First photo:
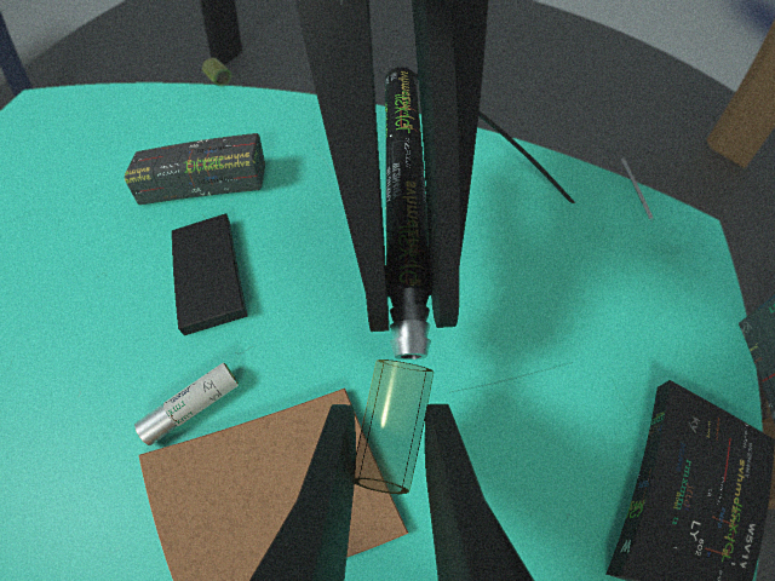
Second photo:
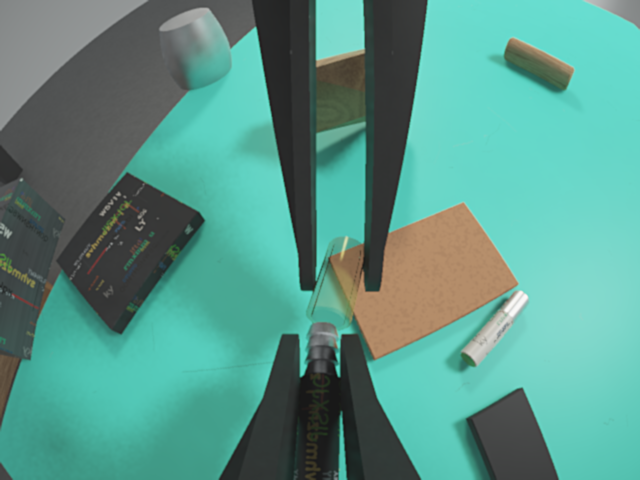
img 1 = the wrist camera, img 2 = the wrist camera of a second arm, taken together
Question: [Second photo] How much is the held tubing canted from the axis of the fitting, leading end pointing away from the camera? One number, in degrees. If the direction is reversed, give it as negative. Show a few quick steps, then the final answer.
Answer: Leading end at (327, 319)
30 mm back along its center line: (346, 253)
If it were straight, that would be at (329, 247)
The difference has a component of 3.8 px farther from the camera
At about 1.59 px/mm, that's 3.8 / 1.59 = 2.4 mm
Its back end leans asin(2.4 / 30) = 5° that way, so its leading end points closer to the camera
=> -5
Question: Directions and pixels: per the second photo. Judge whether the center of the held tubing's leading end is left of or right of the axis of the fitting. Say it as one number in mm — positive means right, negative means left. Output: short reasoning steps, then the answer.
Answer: Leading end at (327, 319), fitting at (322, 327)
Gap along the axis ≈ 2.5 mm
Pushed straight on, it lands at (327, 326)
Its miss has a component of 4.7 px right
Scale that way ≈ 3.06 px/mm
Offset = 4.7 / 3.06 = 1.5 mm
=> +1.5
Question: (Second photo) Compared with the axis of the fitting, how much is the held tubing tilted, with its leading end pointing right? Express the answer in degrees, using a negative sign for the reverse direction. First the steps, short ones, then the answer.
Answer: Leading end at (327, 319)
30 mm back along its center line: (346, 253)
If it were straight, that would be at (329, 247)
The difference has a component of 16.5 px right
At about 2.6 px/mm, that's 16.5 / 2.6 = 6.3 mm
Its back end leans asin(6.3 / 30) = 12° that way, so its leading end points left
=> -12
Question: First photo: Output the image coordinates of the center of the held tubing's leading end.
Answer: (405, 365)
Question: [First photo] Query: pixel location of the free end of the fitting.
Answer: (410, 356)
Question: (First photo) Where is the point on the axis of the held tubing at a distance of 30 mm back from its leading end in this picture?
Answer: (381, 479)
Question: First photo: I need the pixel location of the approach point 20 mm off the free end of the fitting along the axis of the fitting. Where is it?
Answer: (412, 433)
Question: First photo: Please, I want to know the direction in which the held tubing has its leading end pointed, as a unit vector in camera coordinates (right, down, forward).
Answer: [0.20, -0.94, 0.29]
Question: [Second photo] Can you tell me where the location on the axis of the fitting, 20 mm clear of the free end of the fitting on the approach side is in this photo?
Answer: (324, 276)
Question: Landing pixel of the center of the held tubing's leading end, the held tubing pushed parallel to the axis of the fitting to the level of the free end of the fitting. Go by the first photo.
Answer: (405, 356)
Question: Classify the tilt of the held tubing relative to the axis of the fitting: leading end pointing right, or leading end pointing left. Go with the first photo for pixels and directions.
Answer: Right
